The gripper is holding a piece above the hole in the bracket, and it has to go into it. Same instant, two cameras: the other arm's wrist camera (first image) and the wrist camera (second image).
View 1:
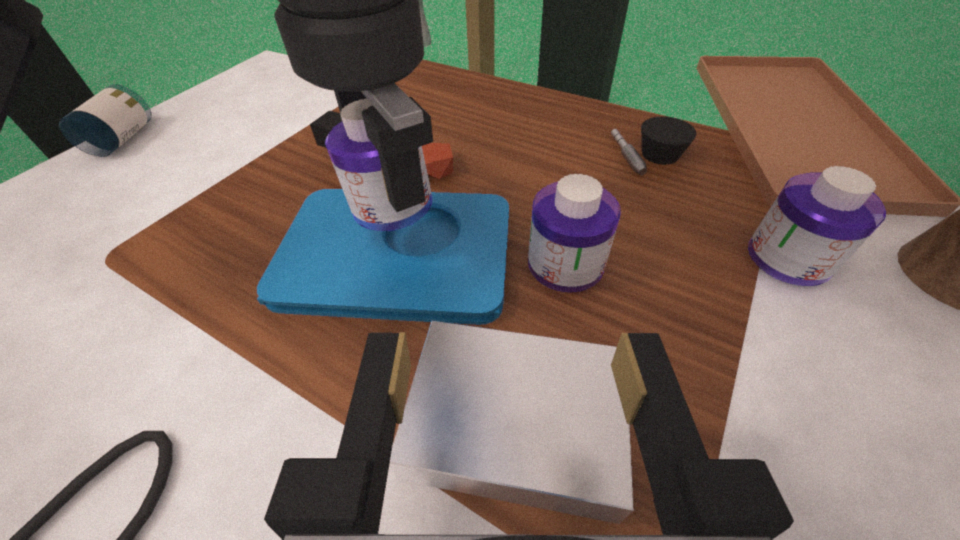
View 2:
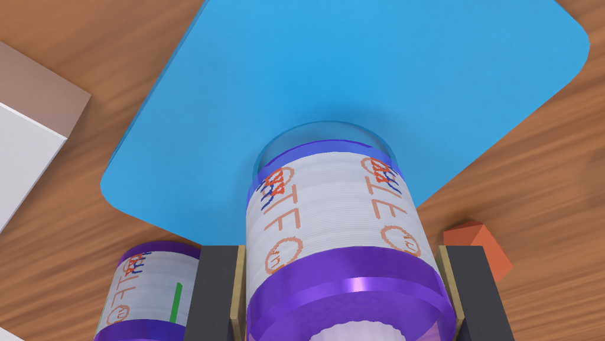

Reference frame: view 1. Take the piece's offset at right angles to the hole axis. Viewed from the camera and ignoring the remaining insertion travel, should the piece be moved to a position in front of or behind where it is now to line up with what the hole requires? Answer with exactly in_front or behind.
behind
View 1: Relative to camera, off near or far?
Near
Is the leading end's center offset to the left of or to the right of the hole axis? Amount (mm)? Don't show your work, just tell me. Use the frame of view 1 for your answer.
left, 15 mm
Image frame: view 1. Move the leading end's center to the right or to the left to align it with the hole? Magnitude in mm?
right, 15 mm
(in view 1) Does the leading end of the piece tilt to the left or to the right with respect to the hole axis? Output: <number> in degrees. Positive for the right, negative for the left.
+3
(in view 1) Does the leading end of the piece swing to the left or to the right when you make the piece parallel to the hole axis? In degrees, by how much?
left, 3 degrees
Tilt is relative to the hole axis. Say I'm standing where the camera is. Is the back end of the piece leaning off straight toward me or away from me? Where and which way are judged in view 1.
Away
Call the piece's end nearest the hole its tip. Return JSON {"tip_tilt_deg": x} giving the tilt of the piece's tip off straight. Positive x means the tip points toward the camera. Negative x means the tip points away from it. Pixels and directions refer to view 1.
{"tip_tilt_deg": 3}
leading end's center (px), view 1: (393, 207)
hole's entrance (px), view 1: (421, 227)
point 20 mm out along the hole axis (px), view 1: (417, 205)
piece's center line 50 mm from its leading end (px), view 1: (372, 134)
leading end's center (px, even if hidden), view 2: (325, 200)
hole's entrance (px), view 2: (325, 180)
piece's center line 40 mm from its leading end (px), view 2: (345, 306)
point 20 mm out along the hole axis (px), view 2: (328, 218)
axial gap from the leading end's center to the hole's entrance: 28 mm
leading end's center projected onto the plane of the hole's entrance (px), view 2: (321, 146)
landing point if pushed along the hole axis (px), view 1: (400, 238)
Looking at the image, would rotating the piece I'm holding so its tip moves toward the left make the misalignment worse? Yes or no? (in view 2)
Yes
